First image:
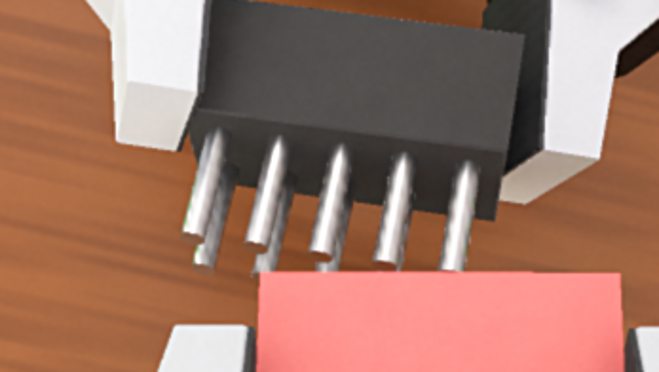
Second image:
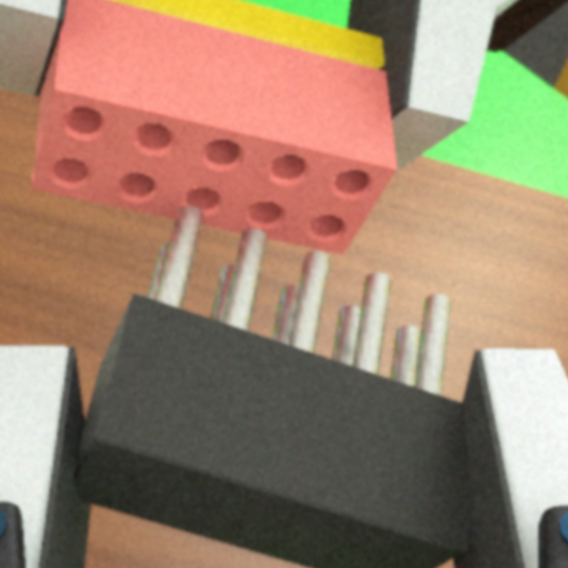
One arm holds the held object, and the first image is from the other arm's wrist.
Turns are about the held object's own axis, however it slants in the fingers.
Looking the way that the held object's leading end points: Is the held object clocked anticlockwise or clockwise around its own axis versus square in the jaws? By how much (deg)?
18° clockwise
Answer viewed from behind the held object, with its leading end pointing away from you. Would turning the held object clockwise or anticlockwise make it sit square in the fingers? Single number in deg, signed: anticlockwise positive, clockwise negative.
18
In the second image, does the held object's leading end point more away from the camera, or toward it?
away
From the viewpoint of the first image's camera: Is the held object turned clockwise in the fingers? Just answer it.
no
